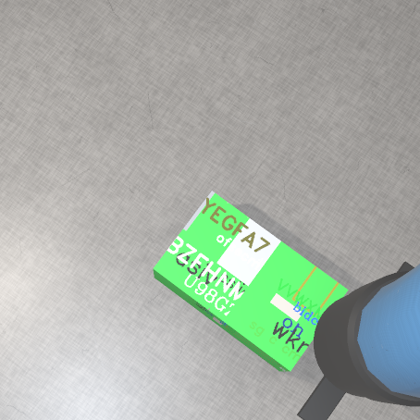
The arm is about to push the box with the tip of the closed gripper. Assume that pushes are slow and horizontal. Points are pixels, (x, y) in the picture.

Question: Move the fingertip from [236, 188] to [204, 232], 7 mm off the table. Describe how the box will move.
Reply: It slides, and turns counterclockwise by about 25° (seen from above).

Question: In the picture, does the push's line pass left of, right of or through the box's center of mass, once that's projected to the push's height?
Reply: Left of it

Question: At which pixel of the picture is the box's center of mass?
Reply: [246, 283]

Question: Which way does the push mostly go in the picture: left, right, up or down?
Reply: down
